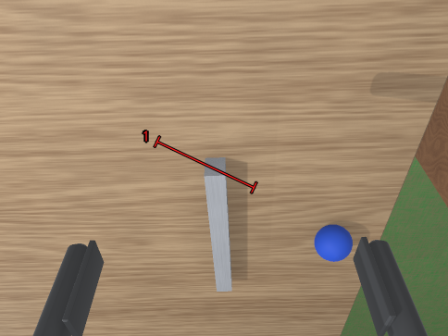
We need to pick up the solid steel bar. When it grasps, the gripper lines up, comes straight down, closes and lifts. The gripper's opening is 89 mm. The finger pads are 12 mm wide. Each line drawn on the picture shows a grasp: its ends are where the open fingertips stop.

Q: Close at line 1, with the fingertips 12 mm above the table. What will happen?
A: It slips out as the fingers close.
